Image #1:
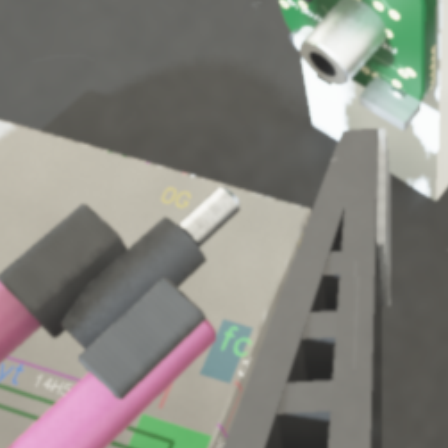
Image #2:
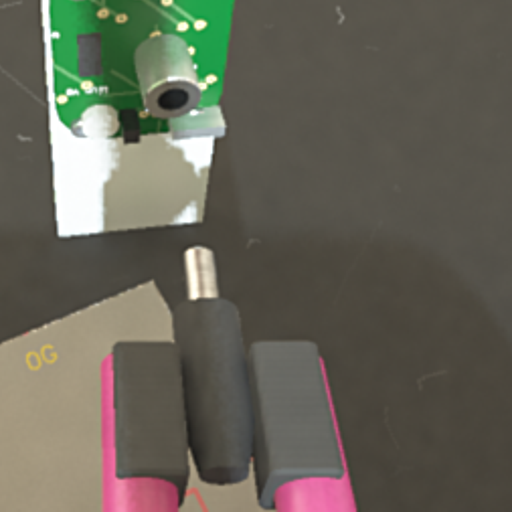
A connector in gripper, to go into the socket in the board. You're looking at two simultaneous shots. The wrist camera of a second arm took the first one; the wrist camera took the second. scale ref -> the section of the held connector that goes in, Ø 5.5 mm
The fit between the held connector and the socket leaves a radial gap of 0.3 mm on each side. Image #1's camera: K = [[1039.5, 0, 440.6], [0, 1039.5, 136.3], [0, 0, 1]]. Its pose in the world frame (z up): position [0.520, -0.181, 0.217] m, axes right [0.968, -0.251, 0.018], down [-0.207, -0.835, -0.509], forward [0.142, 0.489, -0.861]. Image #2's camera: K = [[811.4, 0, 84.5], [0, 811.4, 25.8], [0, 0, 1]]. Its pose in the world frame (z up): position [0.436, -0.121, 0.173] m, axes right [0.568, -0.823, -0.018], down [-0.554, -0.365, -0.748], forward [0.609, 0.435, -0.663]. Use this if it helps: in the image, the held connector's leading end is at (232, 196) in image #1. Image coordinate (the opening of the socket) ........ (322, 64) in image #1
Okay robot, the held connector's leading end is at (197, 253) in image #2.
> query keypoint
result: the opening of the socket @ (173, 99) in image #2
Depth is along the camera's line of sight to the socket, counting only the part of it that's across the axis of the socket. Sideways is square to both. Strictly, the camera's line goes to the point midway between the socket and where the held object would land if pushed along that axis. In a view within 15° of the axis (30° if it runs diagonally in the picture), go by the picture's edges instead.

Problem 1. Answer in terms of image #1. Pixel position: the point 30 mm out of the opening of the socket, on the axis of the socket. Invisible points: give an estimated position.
(211, 186)

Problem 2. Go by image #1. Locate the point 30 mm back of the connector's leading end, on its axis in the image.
(97, 318)

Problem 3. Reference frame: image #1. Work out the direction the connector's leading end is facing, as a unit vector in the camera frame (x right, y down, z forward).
[0.65, -0.65, 0.39]

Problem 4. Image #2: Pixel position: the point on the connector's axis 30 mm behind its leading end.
(219, 440)

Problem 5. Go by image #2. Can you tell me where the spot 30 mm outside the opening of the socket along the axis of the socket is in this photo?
(210, 238)

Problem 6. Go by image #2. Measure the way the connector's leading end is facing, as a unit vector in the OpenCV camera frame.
[0.00, -0.66, 0.75]

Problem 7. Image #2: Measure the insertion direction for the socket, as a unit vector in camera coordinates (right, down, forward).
[-0.11, -0.66, 0.75]

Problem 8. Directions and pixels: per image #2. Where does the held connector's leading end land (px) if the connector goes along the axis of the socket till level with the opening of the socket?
(167, 134)

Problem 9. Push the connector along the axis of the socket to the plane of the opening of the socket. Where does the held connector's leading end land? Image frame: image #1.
(324, 92)

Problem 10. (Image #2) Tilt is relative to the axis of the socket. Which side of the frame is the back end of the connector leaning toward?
Left

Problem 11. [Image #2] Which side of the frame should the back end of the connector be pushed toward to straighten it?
Right

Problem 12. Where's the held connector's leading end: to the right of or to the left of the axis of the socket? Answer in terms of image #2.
left

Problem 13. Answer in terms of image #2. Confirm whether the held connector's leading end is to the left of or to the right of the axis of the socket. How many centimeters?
left, 0.26 cm

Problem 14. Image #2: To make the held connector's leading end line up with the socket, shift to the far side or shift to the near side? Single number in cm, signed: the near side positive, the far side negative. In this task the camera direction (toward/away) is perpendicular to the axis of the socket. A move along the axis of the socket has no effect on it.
+0.93

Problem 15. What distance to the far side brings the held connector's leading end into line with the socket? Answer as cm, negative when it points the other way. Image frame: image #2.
-0.93

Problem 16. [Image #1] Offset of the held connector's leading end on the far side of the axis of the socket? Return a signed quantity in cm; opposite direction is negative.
+0.89
